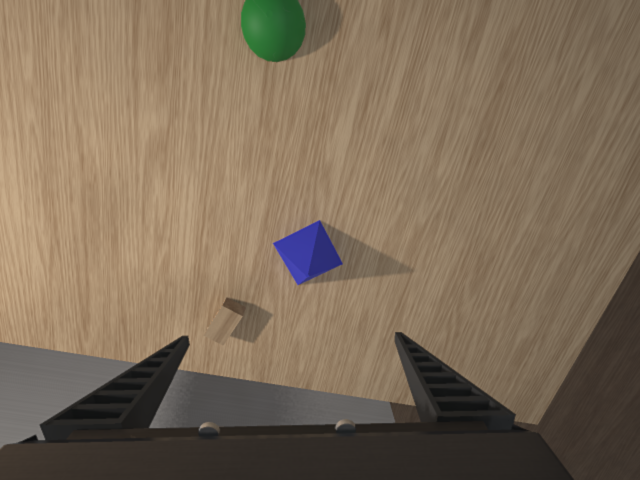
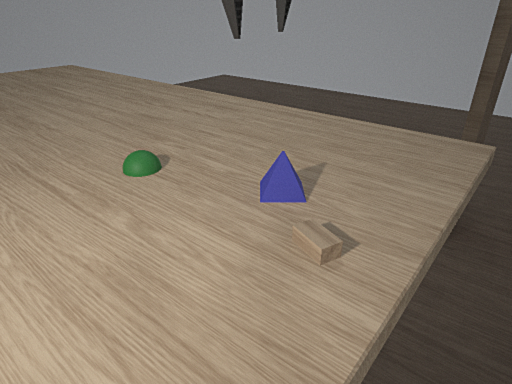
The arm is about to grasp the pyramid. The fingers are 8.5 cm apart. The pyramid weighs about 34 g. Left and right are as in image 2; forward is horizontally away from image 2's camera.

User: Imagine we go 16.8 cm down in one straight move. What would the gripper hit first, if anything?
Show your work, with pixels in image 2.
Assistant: Path of the gripper's tip: (261, 34) to (260, 198)
Height above the table: 15.6 cm to -1.2 cm
After 15.6 cm, a finger hits the table at (274, 173).
Answer: The table
